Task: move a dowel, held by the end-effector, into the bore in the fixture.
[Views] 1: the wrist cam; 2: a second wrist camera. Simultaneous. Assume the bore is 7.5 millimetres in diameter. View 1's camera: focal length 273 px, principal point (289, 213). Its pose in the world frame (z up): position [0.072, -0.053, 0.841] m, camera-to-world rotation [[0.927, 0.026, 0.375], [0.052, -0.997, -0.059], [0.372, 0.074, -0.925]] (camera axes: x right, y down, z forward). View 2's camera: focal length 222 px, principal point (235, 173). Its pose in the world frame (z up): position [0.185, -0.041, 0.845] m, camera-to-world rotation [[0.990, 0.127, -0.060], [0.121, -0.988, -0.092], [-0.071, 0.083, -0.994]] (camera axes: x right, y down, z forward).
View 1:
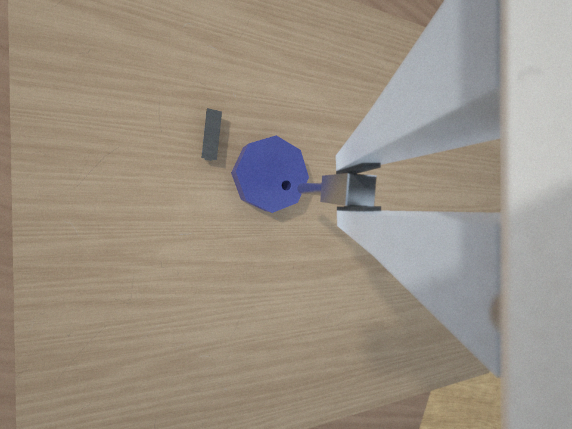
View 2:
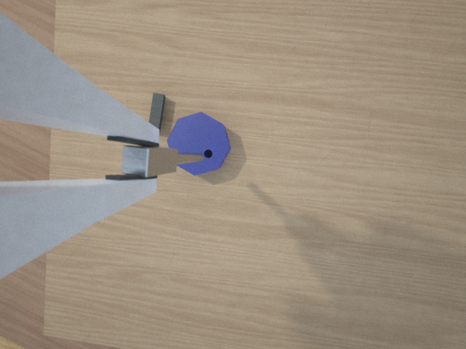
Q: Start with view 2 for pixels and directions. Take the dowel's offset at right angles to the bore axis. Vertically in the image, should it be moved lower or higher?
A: Higher
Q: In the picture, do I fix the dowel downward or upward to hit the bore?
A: Fix it upward in the picture.
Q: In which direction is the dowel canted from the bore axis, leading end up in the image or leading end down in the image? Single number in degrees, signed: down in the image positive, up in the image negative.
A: -1
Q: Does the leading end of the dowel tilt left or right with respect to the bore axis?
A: right
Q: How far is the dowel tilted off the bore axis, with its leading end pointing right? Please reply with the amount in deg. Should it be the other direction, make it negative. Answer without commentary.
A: +7
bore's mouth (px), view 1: (286, 185)
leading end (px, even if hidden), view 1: (302, 188)
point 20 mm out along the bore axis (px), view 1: (297, 184)
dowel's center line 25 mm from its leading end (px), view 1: (315, 188)
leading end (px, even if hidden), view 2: (200, 157)
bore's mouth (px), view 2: (208, 153)
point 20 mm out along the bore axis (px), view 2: (203, 153)
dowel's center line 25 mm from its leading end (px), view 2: (186, 157)
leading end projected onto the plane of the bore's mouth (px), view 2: (207, 156)
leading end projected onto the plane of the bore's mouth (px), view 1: (286, 188)
